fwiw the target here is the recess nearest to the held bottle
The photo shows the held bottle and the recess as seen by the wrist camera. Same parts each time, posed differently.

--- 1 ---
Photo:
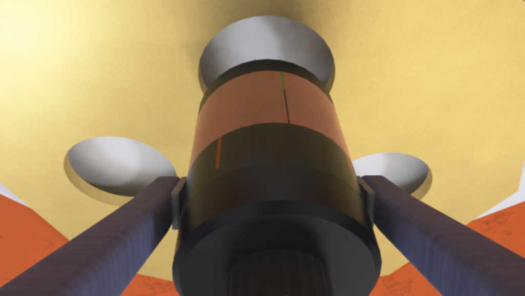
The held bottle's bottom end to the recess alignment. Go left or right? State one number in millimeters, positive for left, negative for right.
-0.6
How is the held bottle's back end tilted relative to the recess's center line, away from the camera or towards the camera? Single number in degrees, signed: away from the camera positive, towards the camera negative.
-10
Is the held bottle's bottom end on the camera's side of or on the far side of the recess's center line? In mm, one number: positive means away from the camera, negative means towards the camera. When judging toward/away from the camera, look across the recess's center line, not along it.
6.9
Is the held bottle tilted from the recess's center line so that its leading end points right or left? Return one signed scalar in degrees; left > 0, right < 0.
1
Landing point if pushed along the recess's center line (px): (265, 92)
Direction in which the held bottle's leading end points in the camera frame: [-0.03, -0.60, 0.80]
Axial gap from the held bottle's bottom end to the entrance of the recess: 15.9 mm

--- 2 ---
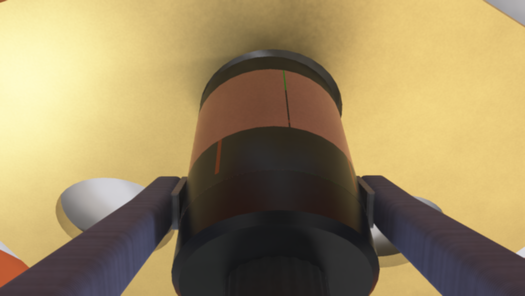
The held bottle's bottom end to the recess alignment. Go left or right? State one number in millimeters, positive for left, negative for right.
-1.1
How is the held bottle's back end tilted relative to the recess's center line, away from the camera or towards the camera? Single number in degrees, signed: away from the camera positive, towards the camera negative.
0
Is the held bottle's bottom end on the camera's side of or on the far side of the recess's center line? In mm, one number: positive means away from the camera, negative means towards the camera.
-0.1
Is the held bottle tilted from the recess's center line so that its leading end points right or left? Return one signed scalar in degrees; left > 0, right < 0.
0
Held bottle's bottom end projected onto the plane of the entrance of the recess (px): (268, 114)
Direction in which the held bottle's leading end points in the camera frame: [-0.02, -0.63, 0.77]
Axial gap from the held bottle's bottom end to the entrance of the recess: 0.7 mm

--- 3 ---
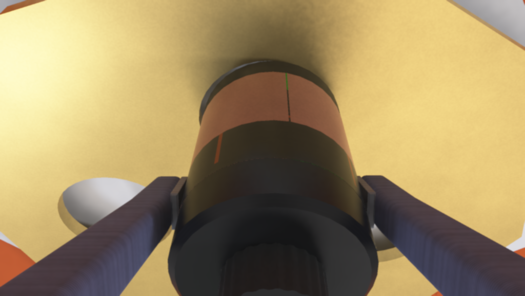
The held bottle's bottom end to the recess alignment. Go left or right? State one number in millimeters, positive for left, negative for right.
1.3
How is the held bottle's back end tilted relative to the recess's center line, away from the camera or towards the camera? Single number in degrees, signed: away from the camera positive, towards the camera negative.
-7
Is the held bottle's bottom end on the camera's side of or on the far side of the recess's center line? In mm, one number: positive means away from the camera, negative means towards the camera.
-2.2
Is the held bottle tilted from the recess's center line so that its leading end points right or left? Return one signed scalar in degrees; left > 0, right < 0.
-1
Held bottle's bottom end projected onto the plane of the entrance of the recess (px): (271, 116)
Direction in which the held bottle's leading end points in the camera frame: [0.01, -0.57, 0.82]
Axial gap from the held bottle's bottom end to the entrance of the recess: 3.2 mm

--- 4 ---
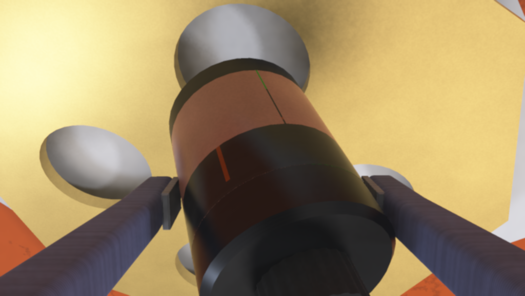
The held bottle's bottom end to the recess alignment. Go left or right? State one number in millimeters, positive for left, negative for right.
1.9
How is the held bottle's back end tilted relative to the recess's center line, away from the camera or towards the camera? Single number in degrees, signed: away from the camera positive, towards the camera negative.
-4
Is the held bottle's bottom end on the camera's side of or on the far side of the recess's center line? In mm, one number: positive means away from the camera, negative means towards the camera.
9.3
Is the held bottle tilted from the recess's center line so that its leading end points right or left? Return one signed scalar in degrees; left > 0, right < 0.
18
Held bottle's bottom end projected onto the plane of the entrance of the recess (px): (242, 92)
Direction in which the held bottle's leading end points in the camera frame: [-0.27, -0.60, 0.75]
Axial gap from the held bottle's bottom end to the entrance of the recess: 18.2 mm

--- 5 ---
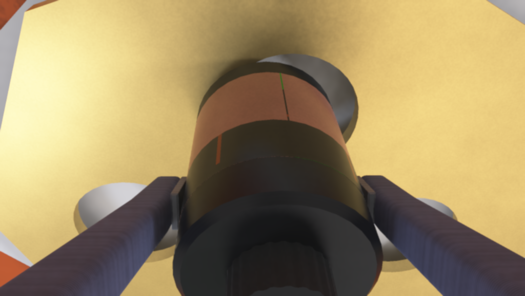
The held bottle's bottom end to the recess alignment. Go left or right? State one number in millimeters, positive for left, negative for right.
-9.2
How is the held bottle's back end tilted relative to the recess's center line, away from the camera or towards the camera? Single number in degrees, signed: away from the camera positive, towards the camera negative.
-3
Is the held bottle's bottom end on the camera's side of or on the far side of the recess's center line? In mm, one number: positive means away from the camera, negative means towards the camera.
-1.0
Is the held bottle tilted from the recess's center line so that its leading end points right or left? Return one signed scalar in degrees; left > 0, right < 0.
1
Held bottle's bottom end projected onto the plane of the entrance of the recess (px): (264, 118)
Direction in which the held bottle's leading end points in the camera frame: [-0.04, -0.56, 0.83]
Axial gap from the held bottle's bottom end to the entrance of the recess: 3.0 mm

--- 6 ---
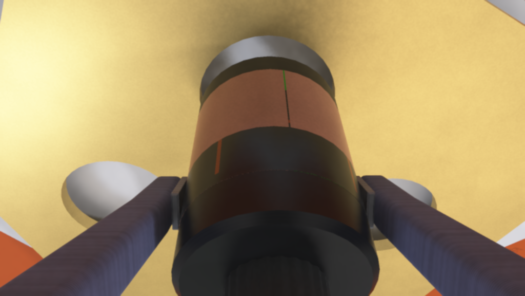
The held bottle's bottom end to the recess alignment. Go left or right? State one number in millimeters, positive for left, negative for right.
0.0
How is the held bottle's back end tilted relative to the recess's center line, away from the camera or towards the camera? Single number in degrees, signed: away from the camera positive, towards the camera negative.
0
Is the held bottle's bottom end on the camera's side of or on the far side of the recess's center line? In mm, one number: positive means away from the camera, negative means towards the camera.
0.0
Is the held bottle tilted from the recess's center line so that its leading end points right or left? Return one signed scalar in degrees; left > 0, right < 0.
0
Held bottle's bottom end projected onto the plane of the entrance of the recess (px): (267, 99)
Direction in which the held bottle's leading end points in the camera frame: [-0.02, -0.63, 0.77]
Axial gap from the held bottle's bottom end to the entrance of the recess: 11.2 mm

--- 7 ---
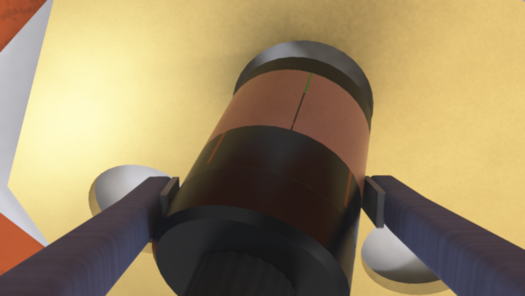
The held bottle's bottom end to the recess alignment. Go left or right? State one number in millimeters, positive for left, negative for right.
0.2
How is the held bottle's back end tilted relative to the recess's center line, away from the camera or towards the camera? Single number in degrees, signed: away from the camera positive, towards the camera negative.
8
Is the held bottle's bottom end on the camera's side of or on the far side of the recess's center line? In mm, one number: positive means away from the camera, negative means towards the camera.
0.7
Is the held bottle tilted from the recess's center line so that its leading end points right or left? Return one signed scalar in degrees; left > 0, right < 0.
-8
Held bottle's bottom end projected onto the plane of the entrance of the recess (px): (301, 111)
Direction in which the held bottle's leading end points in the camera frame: [0.26, -0.62, 0.74]
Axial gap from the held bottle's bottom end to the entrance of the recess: 4.7 mm

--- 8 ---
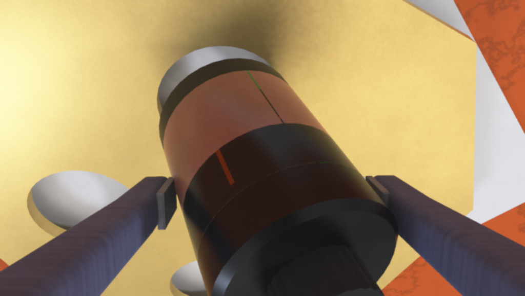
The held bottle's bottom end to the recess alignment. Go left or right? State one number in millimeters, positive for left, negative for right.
1.8
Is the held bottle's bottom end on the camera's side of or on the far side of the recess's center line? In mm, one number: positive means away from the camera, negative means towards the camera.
-6.9
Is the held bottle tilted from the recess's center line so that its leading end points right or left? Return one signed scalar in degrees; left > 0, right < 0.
16
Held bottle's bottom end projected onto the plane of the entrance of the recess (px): (226, 91)
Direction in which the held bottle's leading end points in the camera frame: [-0.35, -0.59, 0.72]
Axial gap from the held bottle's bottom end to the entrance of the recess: 19.6 mm
